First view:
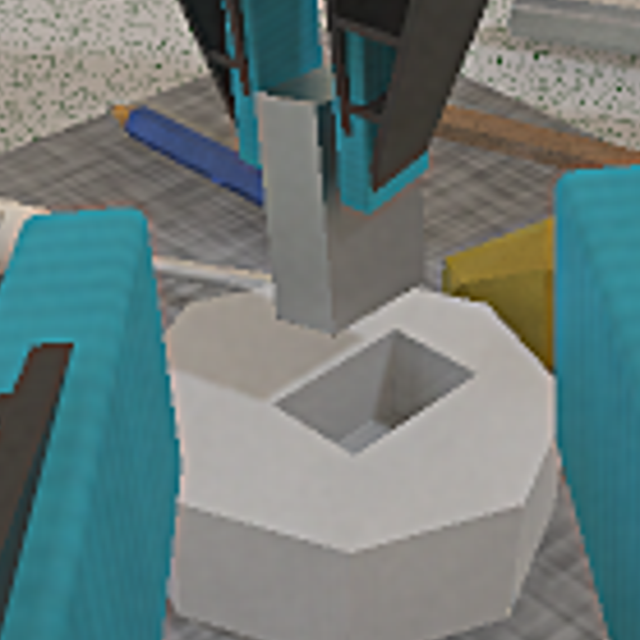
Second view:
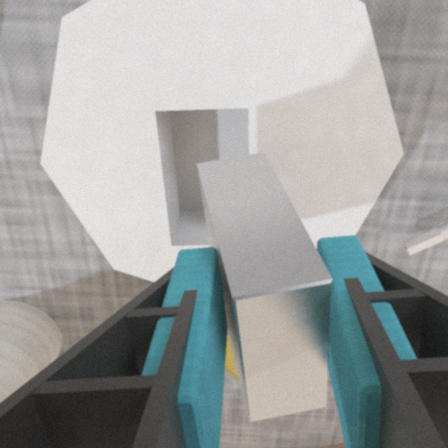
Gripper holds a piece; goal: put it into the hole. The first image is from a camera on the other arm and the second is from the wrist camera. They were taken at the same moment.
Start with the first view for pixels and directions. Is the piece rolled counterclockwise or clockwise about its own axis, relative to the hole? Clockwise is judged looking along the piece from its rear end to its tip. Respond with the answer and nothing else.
counterclockwise

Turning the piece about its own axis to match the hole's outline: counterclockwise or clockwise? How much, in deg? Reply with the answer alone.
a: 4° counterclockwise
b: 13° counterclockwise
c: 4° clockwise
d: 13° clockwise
c

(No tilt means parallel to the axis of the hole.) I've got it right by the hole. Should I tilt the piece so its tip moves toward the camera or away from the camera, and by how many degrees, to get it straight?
Tip away from the camera, 10°

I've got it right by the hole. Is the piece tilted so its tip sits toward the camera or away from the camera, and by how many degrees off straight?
Tip toward the camera, 10°

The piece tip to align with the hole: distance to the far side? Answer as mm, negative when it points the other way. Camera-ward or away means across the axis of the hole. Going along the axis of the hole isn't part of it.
-5.6

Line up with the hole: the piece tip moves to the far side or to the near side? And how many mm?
5.6 mm to the near side

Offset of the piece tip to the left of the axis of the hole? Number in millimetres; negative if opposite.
5.0

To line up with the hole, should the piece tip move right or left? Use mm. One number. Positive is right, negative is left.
5.0

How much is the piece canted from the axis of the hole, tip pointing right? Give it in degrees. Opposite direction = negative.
6
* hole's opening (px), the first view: [375, 389]
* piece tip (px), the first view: [352, 300]
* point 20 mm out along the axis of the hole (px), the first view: [380, 299]
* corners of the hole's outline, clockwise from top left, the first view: [271, 404], [395, 328], [477, 374], [354, 455]
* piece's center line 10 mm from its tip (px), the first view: [348, 249]
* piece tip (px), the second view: [236, 216]
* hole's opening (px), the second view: [206, 183]
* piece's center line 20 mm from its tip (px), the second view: [256, 272]
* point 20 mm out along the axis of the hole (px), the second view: [199, 223]
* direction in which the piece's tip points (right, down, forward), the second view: [-0.15, -0.63, 0.76]
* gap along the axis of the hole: 15.5 mm
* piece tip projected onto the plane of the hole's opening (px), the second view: [238, 186]
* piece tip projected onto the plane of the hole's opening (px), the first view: [349, 369]
